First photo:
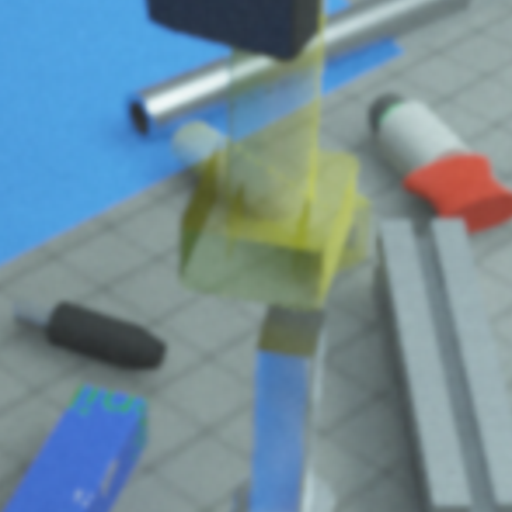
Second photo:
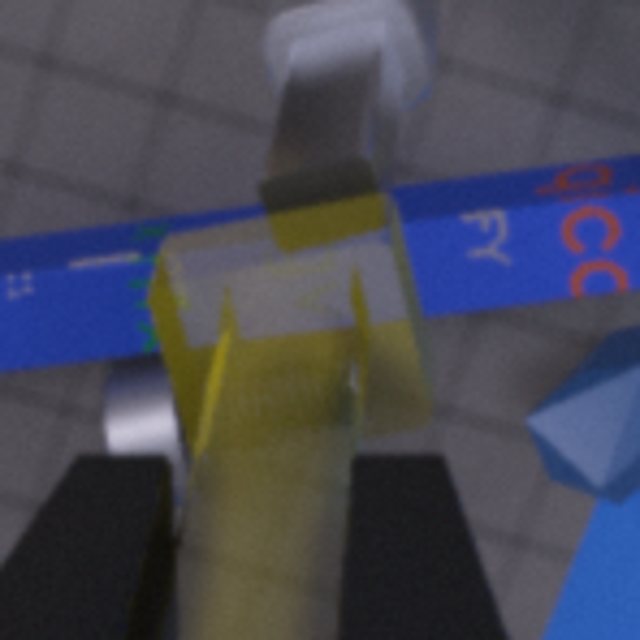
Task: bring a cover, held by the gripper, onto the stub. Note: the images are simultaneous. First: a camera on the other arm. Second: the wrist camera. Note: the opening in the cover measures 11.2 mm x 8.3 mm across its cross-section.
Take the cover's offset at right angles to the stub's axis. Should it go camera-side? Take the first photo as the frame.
Yes.

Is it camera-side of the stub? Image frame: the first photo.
No.

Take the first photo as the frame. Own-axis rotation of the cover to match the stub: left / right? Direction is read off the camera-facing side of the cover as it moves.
Right

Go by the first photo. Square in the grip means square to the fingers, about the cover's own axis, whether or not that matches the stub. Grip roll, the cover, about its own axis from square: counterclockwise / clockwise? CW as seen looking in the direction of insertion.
Counterclockwise
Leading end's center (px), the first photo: x=267, y=252
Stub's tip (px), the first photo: x=291, y=329
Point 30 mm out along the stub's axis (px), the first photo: x=305, y=113
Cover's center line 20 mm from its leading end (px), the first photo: x=273, y=106
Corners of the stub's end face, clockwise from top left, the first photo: x=268, y=301, x=327, y=308, x=315, y=359, x=254, y=351
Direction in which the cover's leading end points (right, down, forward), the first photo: [-0.01, 0.65, 0.76]
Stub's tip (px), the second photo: x=323, y=204
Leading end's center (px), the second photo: x=299, y=302
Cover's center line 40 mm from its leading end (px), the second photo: x=254, y=609
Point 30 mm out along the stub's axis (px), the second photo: x=290, y=392
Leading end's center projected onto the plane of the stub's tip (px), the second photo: x=308, y=249
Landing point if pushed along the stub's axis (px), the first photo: x=264, y=313

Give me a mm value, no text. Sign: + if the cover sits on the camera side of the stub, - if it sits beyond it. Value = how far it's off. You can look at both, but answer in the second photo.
-5

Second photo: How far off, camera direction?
5 mm too far from the camera.
